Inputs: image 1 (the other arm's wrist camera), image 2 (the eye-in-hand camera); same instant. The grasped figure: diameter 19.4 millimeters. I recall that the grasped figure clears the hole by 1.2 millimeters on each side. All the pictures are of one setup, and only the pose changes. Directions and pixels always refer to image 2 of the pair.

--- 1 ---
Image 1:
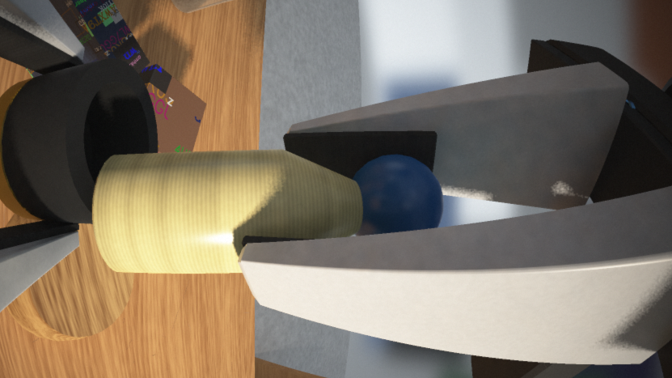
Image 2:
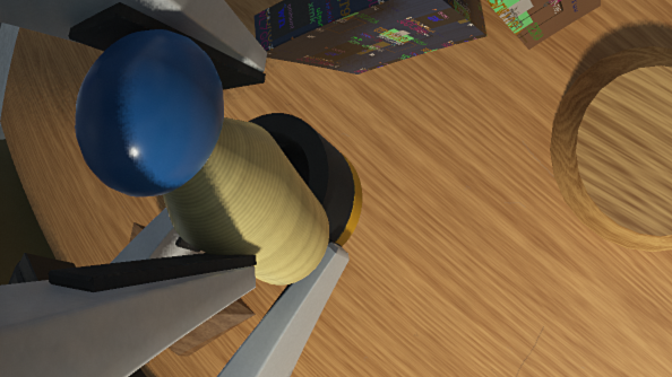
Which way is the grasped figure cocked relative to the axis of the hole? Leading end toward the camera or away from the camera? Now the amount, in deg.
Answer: Away, 3 degrees
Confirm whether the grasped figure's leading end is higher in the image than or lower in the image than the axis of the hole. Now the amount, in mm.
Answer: Lower, 8.7 mm
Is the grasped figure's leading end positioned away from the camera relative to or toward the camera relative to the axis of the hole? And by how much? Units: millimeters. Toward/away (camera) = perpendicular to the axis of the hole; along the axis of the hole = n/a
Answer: Toward, 10.1 mm
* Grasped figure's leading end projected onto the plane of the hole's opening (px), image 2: (288, 237)

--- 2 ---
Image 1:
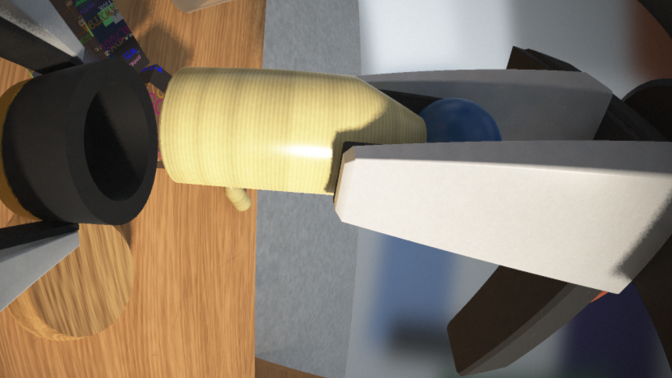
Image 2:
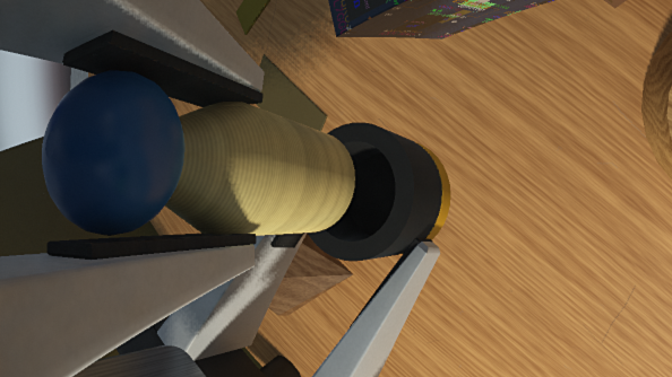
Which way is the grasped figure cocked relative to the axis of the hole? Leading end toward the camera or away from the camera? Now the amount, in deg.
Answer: Away, 6 degrees
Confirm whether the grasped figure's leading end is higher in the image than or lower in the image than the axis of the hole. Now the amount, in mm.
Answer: Higher, 0.9 mm
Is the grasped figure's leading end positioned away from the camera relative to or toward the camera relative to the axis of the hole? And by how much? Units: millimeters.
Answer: Away, 1.9 mm
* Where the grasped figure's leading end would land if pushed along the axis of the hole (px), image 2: (344, 186)

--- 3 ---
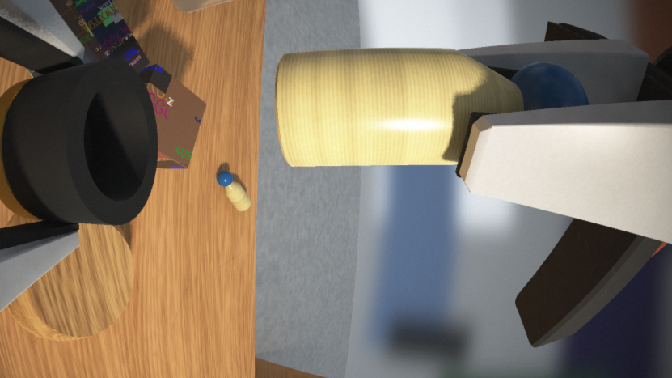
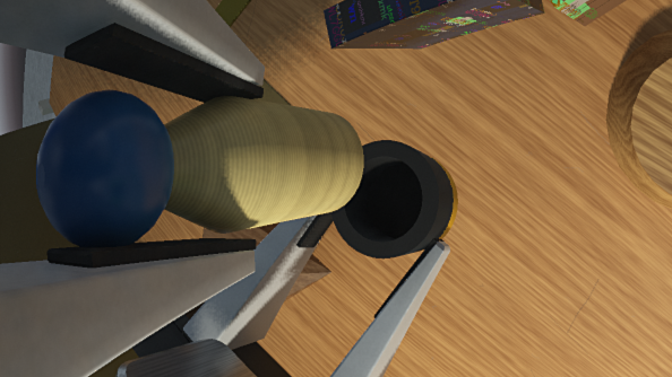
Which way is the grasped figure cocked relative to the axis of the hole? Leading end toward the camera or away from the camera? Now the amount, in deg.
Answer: Toward, 4 degrees
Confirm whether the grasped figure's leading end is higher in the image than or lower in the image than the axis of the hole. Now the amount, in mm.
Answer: Higher, 5.5 mm
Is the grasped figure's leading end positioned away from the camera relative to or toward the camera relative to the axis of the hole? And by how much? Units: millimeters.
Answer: Away, 2.2 mm
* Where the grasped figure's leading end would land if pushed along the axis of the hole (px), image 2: (378, 176)

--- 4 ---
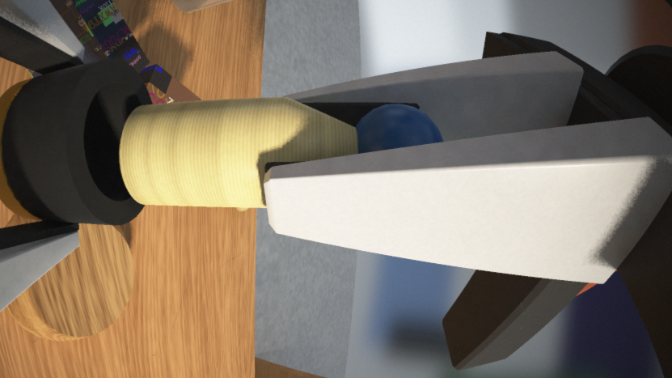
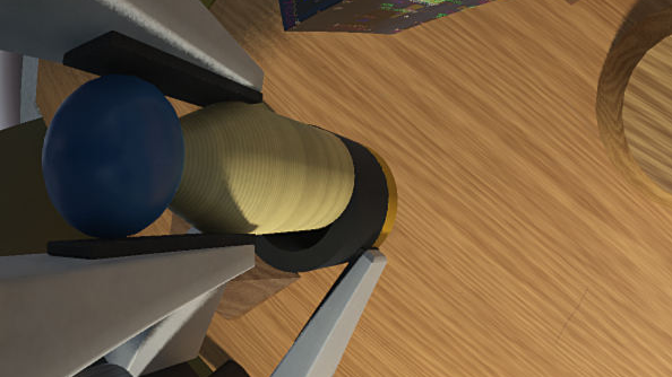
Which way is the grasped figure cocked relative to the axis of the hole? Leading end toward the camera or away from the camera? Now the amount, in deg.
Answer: Away, 1 degree
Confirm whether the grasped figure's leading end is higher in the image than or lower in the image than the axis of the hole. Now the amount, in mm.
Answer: Higher, 4.1 mm
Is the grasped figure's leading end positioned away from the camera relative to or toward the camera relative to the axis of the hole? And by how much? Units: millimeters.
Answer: Toward, 5.1 mm
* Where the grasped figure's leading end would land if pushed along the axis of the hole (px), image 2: (315, 179)
